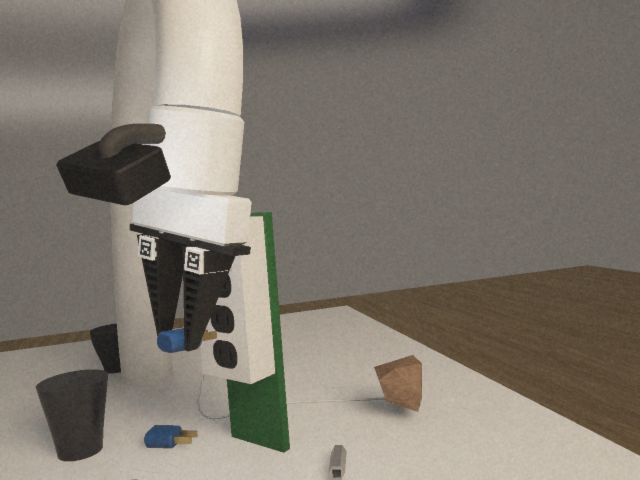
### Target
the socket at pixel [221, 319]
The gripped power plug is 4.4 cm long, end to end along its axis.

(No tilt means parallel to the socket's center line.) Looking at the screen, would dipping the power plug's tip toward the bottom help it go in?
No
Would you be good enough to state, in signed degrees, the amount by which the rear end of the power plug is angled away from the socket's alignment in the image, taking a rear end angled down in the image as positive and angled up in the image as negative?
-6°
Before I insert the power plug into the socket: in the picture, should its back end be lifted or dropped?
Dropped
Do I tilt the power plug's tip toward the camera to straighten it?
No.
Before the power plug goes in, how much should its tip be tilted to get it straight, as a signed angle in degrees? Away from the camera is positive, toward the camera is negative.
+5°
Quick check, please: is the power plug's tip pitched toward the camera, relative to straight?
Yes
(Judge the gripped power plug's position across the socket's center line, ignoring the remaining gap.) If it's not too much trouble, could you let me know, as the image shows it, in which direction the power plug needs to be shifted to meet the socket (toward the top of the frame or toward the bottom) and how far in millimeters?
Toward the top of the frame, 9.0 mm
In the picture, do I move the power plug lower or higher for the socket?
Move it higher in the picture.
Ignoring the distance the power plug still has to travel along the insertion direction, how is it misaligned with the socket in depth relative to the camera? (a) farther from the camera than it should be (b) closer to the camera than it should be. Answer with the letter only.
a
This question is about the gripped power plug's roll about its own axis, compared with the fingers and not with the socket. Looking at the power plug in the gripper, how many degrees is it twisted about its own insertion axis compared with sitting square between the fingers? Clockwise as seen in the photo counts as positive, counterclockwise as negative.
-12°
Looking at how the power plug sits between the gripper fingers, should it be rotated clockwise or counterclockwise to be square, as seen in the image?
Clockwise
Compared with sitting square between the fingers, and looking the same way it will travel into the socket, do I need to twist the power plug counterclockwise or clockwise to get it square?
clockwise
